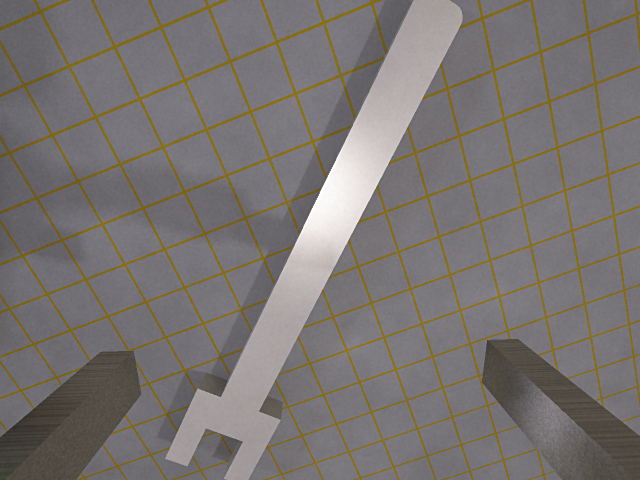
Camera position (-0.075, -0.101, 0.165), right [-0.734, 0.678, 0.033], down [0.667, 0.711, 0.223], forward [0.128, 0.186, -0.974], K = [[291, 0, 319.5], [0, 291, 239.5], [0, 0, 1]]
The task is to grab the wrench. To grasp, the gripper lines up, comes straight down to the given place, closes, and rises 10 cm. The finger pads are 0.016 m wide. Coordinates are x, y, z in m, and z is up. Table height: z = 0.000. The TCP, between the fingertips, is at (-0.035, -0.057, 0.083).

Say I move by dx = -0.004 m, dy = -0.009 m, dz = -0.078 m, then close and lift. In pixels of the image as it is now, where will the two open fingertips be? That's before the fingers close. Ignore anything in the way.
(210, 265) and (401, 260)

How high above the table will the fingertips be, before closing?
0.005 m

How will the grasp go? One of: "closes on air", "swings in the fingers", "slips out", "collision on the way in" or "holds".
swings in the fingers
